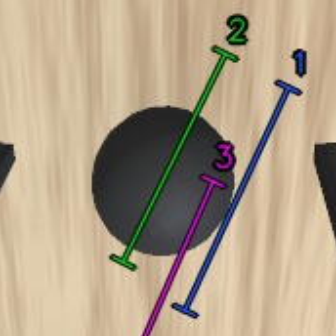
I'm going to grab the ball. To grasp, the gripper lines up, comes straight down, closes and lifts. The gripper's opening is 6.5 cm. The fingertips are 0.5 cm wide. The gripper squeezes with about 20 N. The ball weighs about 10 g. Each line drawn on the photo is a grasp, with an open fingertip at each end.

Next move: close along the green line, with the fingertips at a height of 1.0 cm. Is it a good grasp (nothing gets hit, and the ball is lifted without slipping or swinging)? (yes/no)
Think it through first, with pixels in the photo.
Open fingertips: (122, 262) and (225, 53)
Way in: clear.
The fingers overlap it by 2.2 cm from their tips.
Width at the pads: 3.1 cm
Once gripped, the pads press on it head-on.
Weight: about 10 g
Center of mass: (163, 178), 0.1 cm horizontally from the middle of where it's gripped
The pads can hold that.
Answer: yes
